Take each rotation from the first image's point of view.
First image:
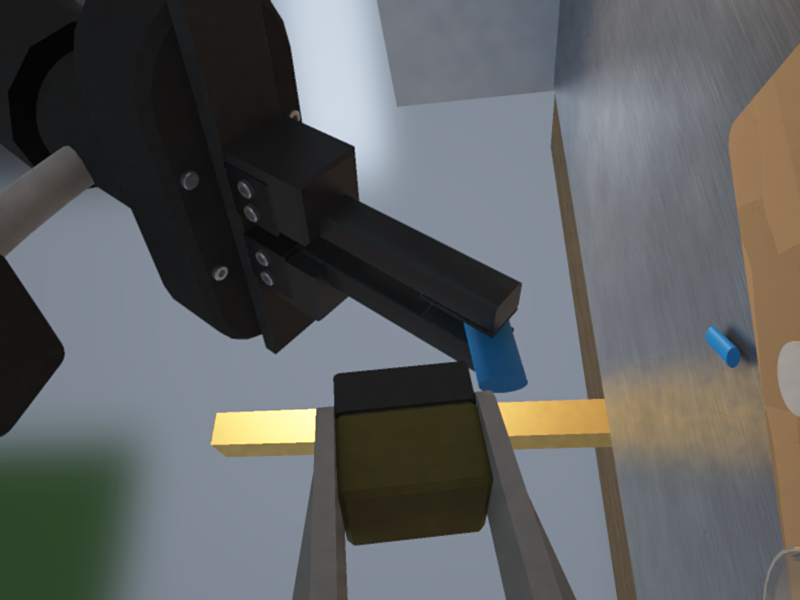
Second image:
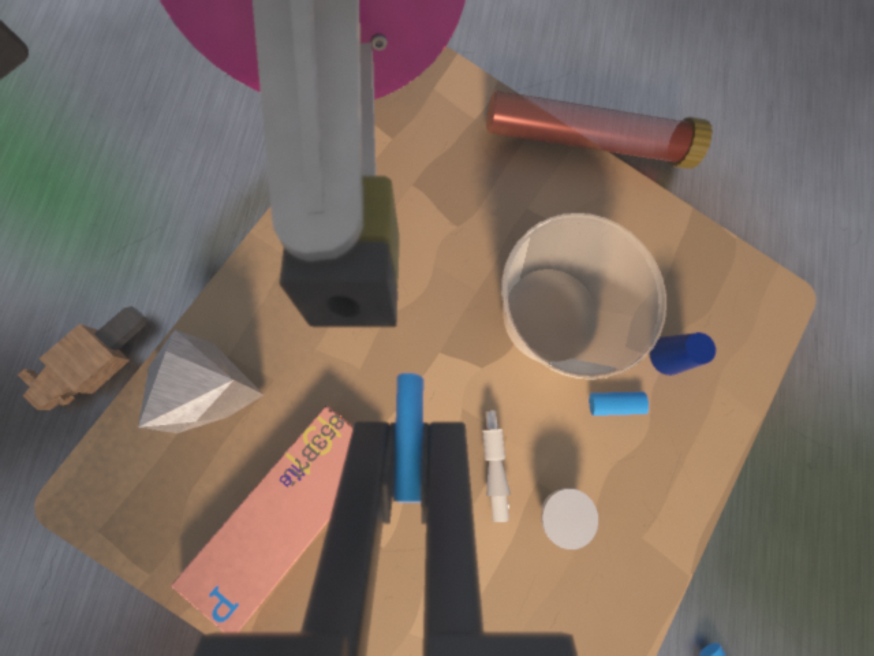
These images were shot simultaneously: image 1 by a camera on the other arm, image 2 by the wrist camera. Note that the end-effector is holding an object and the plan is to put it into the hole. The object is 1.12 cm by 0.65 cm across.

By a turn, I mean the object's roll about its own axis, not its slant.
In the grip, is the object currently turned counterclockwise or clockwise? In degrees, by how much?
clockwise, 6°
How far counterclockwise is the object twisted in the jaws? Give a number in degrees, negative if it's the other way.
-6
